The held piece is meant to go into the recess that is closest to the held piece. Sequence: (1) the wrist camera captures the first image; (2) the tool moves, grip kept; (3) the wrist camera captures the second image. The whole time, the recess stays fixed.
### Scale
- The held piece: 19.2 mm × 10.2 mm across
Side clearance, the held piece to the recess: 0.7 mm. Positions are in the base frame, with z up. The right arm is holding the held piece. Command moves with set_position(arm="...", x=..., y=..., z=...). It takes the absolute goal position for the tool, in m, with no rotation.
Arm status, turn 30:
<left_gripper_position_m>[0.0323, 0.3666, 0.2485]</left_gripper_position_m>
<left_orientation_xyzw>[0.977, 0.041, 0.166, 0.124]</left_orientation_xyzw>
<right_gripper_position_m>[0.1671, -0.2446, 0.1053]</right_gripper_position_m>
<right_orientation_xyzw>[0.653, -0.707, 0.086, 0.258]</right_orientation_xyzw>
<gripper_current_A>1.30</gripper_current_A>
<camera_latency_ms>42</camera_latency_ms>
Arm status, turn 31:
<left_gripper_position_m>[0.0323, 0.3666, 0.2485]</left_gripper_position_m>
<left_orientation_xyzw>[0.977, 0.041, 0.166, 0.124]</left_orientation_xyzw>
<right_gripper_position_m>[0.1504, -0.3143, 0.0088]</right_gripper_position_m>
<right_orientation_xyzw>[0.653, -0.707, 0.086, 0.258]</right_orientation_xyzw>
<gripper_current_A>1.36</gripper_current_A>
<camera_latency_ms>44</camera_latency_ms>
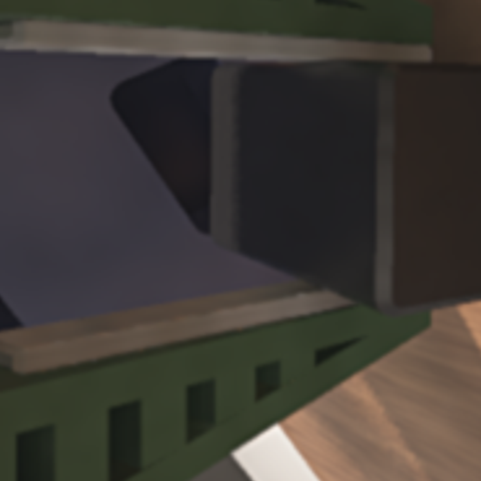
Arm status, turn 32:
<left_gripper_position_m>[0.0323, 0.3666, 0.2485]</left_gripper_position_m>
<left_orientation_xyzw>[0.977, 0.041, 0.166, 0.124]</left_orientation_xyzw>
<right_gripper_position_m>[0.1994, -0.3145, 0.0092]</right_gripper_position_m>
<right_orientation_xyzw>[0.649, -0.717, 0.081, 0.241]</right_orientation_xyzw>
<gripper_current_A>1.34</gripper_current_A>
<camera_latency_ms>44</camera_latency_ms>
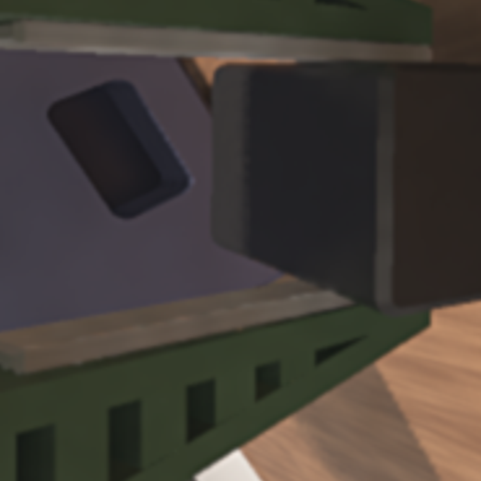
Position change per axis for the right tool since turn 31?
[0.0490, -0.0002, 0.0004]

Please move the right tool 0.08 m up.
set_position(arm="right", x=0.1994, y=-0.3145, z=0.0892)
